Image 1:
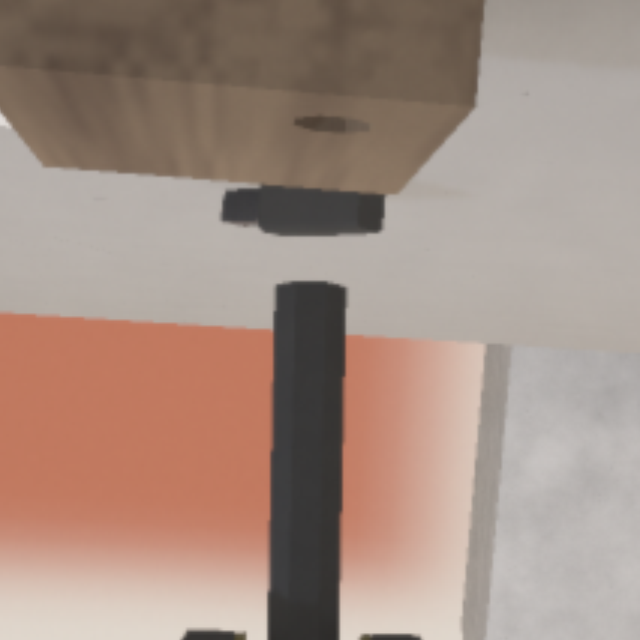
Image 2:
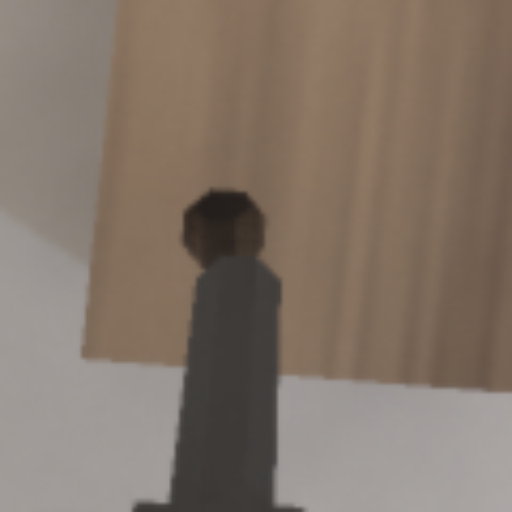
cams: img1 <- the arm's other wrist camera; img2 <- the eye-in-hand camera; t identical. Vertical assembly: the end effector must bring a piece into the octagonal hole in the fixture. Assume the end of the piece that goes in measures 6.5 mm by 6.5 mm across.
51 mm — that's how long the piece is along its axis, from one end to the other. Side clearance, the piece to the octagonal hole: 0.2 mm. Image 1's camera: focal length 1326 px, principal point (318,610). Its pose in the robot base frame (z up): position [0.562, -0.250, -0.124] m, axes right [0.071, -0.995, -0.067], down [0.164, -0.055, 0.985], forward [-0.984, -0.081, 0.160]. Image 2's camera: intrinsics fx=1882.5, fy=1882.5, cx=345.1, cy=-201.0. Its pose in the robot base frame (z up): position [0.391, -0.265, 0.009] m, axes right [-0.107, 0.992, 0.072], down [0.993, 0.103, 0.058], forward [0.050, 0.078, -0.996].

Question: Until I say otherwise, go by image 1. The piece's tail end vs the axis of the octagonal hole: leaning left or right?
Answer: Right
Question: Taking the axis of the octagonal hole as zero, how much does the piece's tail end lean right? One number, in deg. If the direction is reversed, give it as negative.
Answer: 2.5
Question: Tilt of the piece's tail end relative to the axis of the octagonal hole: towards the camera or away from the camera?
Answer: Towards
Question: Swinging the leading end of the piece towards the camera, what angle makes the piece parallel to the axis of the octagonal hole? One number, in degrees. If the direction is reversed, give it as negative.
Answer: 8.9
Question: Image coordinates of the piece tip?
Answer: (310,289)
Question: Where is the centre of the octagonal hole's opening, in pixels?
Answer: (332,124)
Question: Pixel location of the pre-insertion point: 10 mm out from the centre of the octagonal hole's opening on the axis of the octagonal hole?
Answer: (324,237)
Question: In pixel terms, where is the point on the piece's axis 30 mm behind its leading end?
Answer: (303,614)
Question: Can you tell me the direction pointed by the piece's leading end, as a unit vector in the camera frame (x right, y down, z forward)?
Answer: [0.02, -1.00, -0.01]
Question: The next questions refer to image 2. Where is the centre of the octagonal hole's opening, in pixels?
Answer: (223,230)
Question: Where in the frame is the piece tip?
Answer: (238,295)
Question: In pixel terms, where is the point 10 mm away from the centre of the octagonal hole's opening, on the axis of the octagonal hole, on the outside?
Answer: (224,266)
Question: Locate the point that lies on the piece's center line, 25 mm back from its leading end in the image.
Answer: (224,477)
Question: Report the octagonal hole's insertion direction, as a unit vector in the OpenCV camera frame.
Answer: [-0.07, -0.06, 1.00]
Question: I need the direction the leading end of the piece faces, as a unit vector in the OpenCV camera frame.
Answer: [-0.02, -0.21, 0.98]
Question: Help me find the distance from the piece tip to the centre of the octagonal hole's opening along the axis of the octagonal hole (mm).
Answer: 14.8 mm
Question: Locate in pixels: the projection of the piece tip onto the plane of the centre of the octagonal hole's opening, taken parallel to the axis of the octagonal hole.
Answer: (235,240)
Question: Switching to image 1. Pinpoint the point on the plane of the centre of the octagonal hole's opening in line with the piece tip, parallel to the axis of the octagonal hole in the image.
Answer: (321,122)
